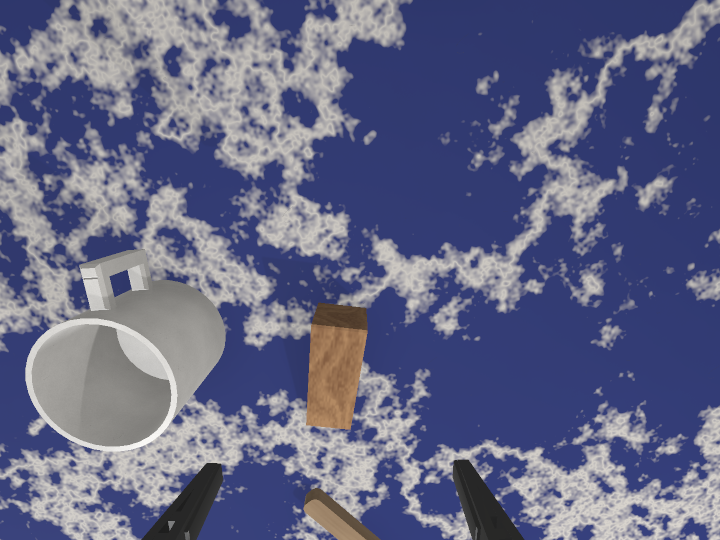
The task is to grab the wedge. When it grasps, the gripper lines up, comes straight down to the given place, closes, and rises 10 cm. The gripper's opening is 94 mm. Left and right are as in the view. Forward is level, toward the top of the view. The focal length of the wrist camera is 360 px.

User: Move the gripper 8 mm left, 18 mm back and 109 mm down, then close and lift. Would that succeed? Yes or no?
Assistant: No
